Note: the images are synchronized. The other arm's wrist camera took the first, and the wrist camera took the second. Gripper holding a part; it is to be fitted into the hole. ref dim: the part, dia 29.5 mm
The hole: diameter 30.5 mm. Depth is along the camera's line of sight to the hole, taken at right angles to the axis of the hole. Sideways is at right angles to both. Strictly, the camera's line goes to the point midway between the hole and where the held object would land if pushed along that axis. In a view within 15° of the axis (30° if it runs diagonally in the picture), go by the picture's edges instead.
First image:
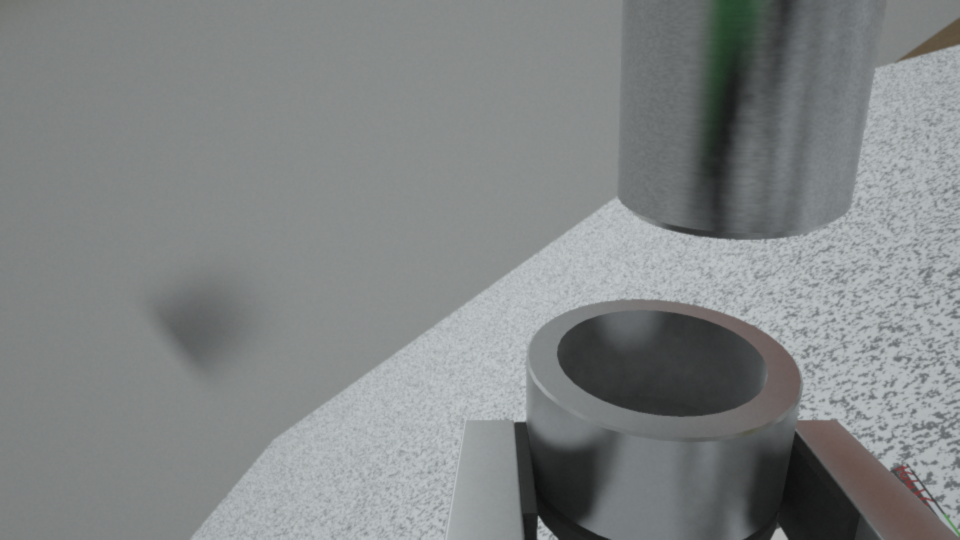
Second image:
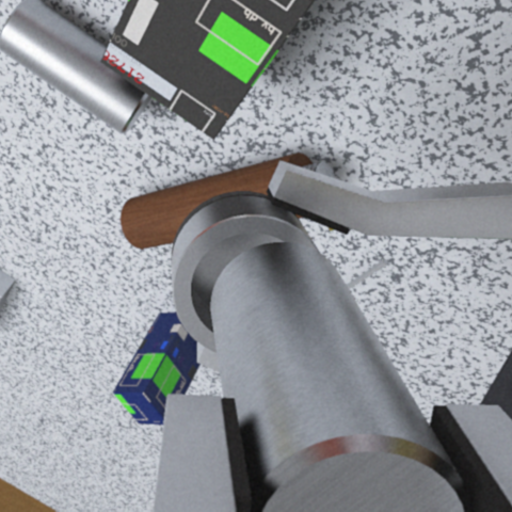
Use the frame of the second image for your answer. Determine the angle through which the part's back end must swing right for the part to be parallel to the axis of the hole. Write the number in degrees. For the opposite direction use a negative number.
1
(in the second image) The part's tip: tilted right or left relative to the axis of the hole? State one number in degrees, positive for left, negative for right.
-1
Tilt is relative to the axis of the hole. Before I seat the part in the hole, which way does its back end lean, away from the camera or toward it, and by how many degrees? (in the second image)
Away from the camera, by 2 degrees.
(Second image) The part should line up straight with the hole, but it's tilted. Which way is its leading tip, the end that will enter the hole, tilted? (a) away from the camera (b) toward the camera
b
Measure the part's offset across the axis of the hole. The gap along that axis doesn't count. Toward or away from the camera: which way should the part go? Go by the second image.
Away from the camera
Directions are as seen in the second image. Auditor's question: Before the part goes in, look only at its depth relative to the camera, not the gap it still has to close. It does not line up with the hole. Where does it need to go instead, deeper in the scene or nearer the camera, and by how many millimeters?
Deeper in the scene, 5.5 mm
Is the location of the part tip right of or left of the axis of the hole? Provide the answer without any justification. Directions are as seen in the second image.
right
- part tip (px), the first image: (727, 203)
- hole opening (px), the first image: (658, 356)
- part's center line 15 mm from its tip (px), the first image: (738, 91)
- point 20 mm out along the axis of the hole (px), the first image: (669, 231)
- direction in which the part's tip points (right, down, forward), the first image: [0.06, 0.91, 0.41]
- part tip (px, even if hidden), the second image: (277, 302)
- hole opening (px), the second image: (250, 289)
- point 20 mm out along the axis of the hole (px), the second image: (260, 323)
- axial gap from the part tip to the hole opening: 23.8 mm
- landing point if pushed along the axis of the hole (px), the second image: (262, 264)
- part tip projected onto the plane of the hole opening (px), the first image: (708, 355)
